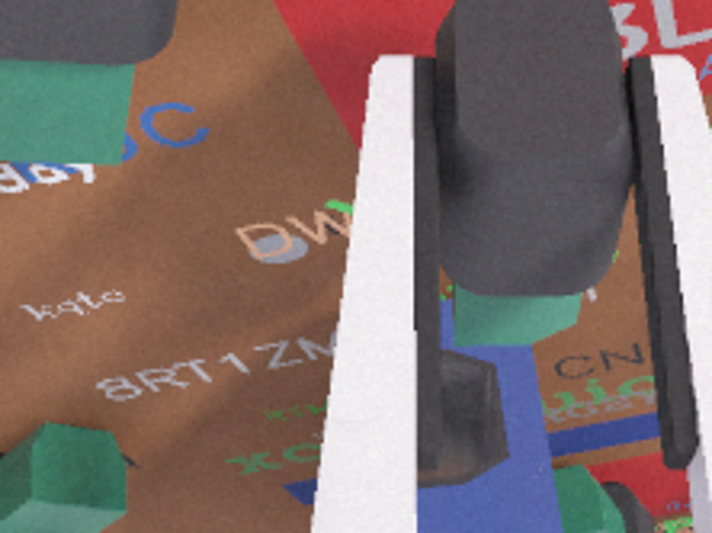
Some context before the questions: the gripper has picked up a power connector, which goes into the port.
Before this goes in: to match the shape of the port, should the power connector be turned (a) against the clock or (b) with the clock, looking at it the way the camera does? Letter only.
a
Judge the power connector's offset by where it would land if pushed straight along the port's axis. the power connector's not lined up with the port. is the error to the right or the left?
to the right
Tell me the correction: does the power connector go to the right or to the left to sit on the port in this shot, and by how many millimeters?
To the left, 6.0 millimeters
